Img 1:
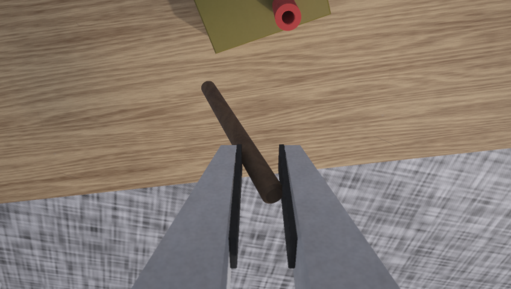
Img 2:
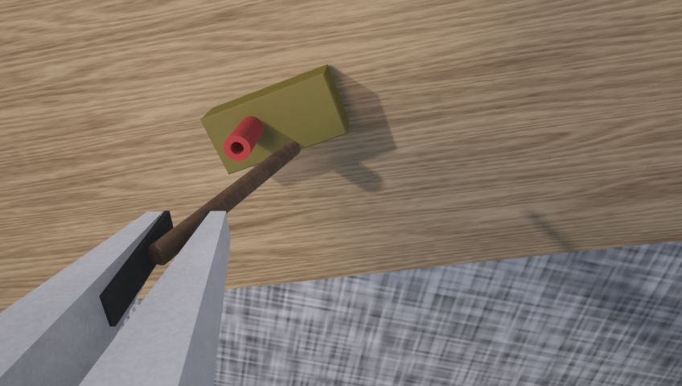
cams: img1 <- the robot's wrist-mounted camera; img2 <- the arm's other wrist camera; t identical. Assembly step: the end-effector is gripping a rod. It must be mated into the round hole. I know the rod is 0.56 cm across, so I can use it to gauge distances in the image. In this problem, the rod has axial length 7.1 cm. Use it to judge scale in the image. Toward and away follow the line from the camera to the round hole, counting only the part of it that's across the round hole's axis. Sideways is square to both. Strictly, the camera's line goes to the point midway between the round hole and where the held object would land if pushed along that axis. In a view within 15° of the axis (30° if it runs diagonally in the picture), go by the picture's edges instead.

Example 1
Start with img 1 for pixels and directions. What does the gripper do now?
Swing the rod's tail end 19° to the left, pivoting on its tip. Move the rod 34.3 mm to the right and 16.8 mm toward the top of the picture. Then guide it straight in.
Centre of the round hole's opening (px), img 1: (288, 17)
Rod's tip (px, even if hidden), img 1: (207, 87)
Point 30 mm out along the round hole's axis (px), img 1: (294, 33)
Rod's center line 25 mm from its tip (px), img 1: (223, 113)
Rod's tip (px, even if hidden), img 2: (294, 147)
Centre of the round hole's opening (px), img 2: (236, 148)
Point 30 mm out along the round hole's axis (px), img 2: (218, 174)
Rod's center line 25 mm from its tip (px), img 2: (258, 175)
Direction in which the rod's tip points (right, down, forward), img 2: [0.37, -0.44, 0.82]
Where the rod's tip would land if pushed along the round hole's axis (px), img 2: (308, 111)
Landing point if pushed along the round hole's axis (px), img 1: (218, 52)
